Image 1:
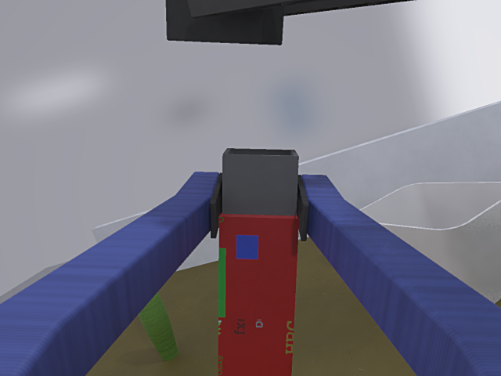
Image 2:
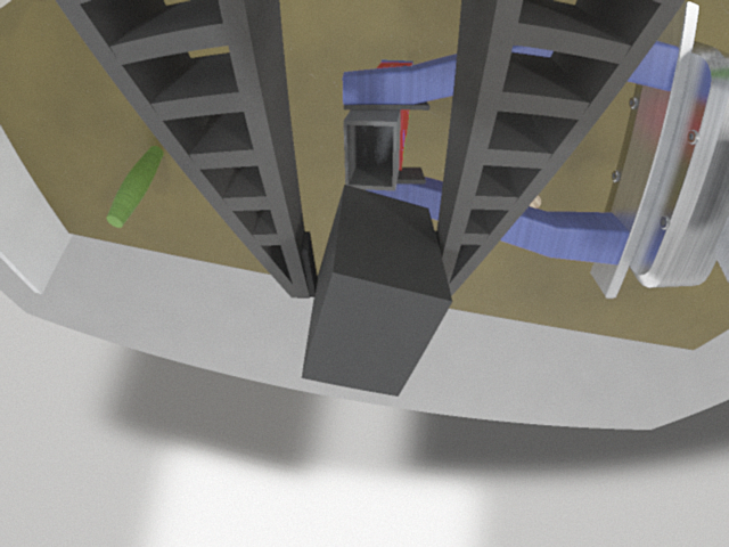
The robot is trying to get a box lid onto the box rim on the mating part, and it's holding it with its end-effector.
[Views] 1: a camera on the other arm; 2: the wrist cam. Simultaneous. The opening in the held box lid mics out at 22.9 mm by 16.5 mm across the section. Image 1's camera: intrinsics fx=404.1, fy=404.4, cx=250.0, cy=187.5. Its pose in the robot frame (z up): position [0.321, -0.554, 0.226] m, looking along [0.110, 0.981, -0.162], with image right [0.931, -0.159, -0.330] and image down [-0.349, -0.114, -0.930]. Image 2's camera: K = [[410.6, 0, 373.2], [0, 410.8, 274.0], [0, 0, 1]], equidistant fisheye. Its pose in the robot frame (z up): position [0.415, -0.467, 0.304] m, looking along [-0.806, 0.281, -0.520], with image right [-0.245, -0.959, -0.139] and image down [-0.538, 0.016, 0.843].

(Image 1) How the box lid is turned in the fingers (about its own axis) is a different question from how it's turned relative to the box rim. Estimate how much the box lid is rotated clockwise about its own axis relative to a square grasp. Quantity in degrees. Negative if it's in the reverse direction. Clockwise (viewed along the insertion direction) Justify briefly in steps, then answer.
Across its leading end, its midline runs from (184, 41) to (272, 44)
Square in the fingers, that would run from (179, 41) to (274, 45)
So it's rolled about 17° clockwise
Final answer: 17
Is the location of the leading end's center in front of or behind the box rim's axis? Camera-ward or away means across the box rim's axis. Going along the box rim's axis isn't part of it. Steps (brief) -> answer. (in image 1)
Image 1: leading end at (226, 43), box rim at (260, 151)
Image 2: leading end at (370, 243), box rim at (370, 156)
Let g be the gap along the axis, d the offset away from image 1's camera, and s the offset to the right in image 1
s ≈ -10.3 mm
In image 1 it looks 29.6 mm out along the axis: 0.99 g + 0.12 d + 0.01 s = 29.6
In image 2 it looks 6.6 mm across the axis (right is positive): -0.94 d - 0.35 s = 6.6
Solving: g = 30.4 mm, d = -3.2 mm
Final answer: In front
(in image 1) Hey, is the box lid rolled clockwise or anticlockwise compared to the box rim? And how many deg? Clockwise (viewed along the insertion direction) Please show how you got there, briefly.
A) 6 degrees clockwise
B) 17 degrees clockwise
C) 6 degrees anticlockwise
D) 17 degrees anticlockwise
Across its leading end, its midline runs from (184, 41) to (272, 44)
Matched to the box rim, that would run from (179, 41) to (274, 45)
So it's rolled about 17° clockwise
Final answer: B
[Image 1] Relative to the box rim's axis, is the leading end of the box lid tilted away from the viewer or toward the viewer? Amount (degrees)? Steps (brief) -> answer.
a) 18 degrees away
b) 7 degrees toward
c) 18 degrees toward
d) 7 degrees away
Leading end at (226, 43)
10 mm back along its center line: (227, 3)
If it were straight, that would be at (227, 4)
The difference has a component of 1.1 px toward the viewer
At about 0.88 px/mm, that's 1.1 / 0.88 = 1.2 mm
Its tail end leans asin(1.2 / 10) = 7° that way, so its leading end points away from the viewer
Final answer: d
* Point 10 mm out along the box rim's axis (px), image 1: (261, 118)
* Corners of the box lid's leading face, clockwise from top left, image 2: (344, 183), (428, 207), (391, 293), (317, 276)
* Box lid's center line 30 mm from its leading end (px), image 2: (370, 332)
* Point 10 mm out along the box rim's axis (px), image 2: (365, 169)
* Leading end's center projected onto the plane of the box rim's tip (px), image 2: (382, 188)
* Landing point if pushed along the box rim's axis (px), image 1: (226, 152)
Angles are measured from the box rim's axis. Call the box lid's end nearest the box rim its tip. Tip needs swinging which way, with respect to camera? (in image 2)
Toward the camera.
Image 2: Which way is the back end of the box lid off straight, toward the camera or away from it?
Toward the camera, by 3°.
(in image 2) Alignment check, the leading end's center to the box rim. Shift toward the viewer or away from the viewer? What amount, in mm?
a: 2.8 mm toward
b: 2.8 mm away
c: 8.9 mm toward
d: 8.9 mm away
c
